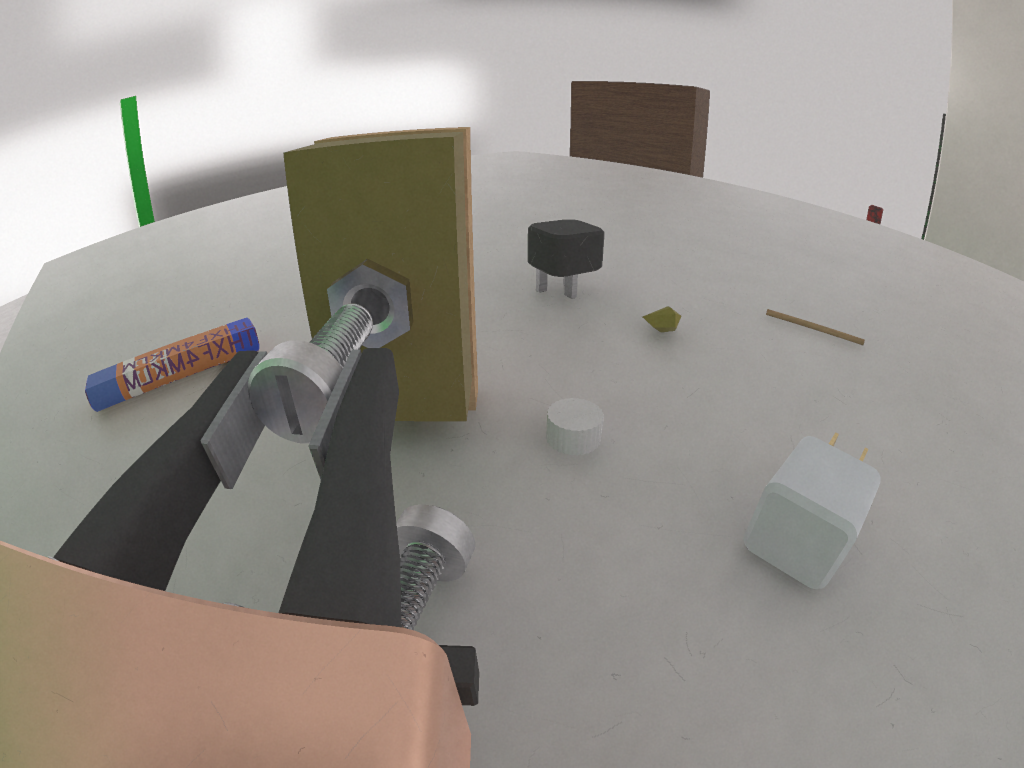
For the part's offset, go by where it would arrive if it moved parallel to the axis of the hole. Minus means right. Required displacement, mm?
-2 mm
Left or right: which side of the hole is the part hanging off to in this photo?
left
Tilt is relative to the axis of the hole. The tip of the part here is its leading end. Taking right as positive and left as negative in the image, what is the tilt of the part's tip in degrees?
4.1°
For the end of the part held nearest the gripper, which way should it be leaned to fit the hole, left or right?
right
